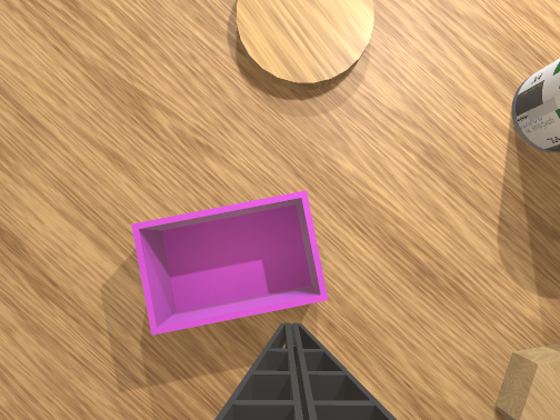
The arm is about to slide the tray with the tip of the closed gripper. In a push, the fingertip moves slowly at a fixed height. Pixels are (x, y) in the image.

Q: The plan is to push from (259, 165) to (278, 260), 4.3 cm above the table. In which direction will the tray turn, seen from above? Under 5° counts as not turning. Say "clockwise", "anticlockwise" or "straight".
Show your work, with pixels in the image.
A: In the image, it goes mostly down.
The center of mass is at (234, 259).
The push's line passes right of the center of mass.
Pushing down, right of the center of mass, turns it clockwise.
Answer: clockwise
